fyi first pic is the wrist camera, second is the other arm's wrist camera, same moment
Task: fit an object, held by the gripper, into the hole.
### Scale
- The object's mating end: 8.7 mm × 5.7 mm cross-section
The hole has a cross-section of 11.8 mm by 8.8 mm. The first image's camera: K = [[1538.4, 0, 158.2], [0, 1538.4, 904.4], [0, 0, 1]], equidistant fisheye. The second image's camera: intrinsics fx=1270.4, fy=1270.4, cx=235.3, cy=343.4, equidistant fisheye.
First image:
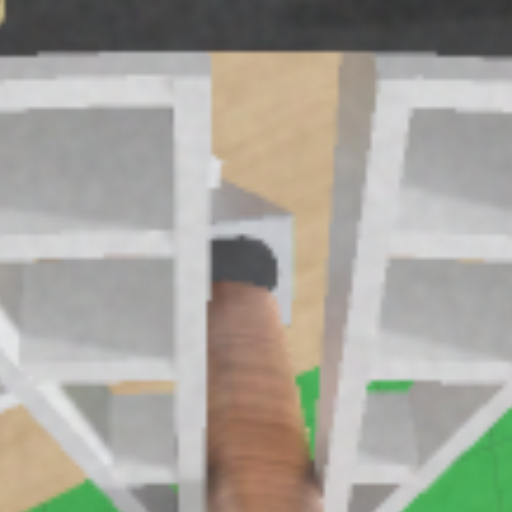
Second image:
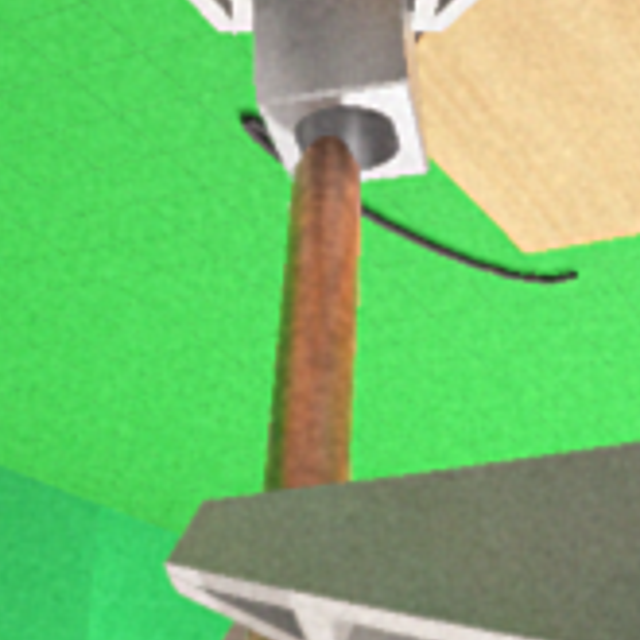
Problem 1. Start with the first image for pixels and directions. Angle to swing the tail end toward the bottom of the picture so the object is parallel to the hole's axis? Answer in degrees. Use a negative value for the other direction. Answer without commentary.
-2

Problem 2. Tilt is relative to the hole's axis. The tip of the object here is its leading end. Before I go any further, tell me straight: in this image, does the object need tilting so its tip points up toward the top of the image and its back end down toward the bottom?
No

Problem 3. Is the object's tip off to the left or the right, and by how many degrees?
The right, 22°

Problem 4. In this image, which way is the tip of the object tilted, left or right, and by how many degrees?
Right, 22 degrees

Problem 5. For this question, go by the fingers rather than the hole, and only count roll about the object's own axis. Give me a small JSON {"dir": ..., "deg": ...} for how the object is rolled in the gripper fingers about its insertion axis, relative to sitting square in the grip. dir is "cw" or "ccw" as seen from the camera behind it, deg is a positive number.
{"dir": "cw", "deg": 10}

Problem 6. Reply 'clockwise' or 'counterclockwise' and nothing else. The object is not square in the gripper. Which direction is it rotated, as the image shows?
clockwise

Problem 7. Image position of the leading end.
(233, 297)

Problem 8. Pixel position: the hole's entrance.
(225, 278)

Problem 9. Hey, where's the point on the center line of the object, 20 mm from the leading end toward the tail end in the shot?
(243, 366)

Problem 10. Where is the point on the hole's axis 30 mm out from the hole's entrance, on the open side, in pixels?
(371, 368)

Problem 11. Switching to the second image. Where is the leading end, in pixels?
(329, 158)

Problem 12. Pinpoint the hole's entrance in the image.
(347, 140)

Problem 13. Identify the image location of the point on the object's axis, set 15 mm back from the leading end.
(321, 283)

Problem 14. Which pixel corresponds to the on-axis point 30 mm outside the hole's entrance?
(369, 483)

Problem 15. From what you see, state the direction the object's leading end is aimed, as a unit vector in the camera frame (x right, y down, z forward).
[0.09, -0.74, 0.66]

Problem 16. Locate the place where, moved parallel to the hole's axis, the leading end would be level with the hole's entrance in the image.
(328, 144)

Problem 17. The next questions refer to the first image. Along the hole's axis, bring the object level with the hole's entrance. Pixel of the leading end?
(227, 293)
